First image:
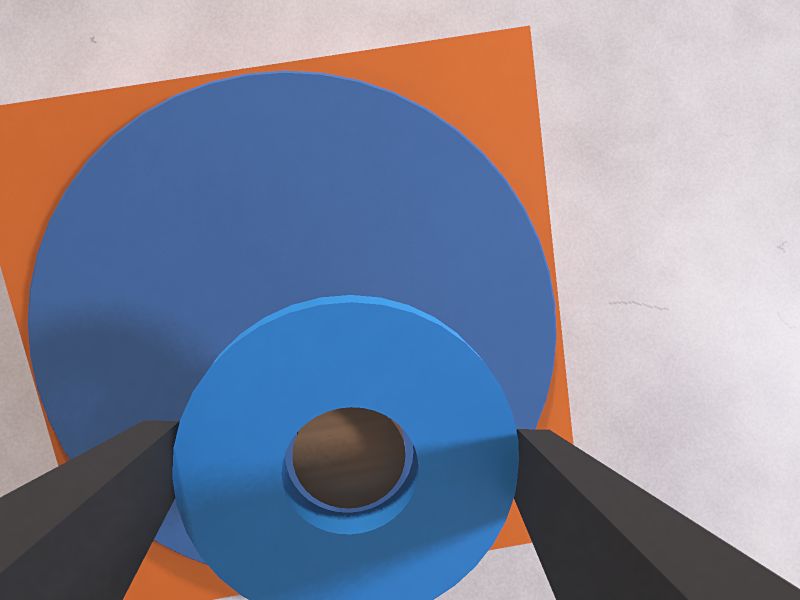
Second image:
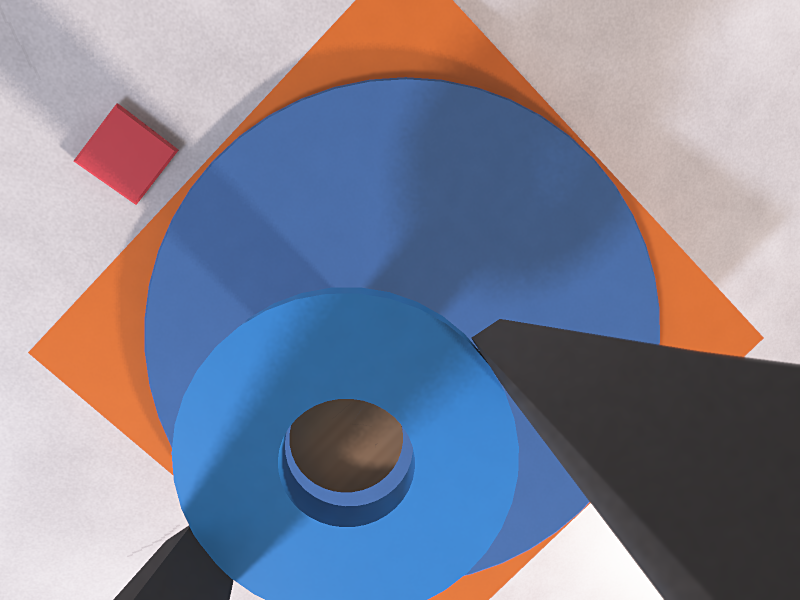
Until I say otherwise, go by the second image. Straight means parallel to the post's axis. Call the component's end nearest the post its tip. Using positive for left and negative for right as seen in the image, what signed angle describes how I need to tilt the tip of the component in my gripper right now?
2°
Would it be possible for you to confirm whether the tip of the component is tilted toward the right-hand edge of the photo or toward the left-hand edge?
It is tilted toward the right-hand edge.
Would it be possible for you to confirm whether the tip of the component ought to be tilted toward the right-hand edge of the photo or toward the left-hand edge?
It ought to be tilted toward the left-hand edge.
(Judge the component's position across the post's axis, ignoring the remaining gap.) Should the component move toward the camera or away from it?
toward
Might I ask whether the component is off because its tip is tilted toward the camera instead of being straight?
Yes
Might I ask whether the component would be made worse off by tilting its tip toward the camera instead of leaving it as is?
Yes
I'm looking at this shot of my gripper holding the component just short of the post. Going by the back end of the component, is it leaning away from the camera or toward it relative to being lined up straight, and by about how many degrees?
Away from the camera, 2°
